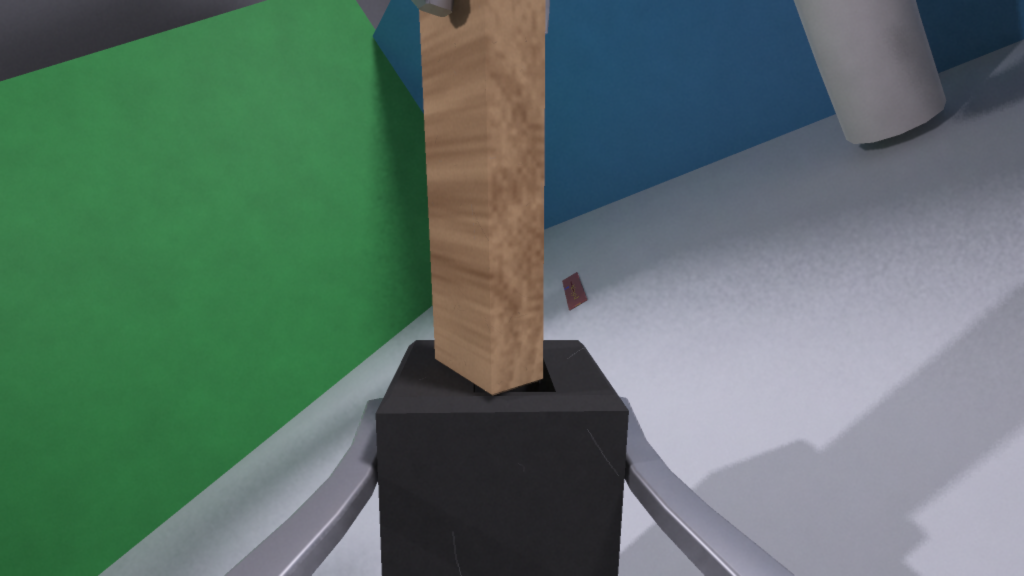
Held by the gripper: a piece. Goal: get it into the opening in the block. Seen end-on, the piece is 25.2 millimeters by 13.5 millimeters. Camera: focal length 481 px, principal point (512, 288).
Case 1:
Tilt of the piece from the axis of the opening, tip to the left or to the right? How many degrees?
1 deg right

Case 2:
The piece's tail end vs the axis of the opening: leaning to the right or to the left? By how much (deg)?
1 deg left

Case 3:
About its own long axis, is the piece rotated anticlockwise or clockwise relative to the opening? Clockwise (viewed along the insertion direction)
Anticlockwise

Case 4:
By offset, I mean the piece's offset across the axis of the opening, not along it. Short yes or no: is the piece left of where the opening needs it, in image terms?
Yes

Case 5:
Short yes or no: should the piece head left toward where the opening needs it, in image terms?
No

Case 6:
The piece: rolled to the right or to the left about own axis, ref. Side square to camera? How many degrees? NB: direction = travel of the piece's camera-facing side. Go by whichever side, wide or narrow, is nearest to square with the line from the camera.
32 deg right

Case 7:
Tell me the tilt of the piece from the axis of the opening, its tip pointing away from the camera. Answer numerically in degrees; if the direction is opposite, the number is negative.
2

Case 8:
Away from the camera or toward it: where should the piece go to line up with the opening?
Away from it

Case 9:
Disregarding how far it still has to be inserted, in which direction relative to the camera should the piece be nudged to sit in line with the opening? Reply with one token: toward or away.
away

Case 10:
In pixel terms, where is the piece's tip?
(486, 370)

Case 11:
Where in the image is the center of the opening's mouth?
(510, 368)

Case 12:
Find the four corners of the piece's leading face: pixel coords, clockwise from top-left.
(439, 361), (480, 351), (538, 381), (492, 395)

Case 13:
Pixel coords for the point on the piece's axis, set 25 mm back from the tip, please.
(483, 265)

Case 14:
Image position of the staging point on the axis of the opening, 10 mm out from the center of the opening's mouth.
(511, 328)

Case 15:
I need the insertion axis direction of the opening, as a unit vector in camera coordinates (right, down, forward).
[-0.02, 0.98, 0.19]

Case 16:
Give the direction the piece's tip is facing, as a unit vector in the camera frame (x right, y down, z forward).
[0.01, 0.98, 0.22]

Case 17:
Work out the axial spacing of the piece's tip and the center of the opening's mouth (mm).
0.7

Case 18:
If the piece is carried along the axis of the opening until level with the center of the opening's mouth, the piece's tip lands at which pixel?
(486, 373)

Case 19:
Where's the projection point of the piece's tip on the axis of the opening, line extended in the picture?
(510, 365)
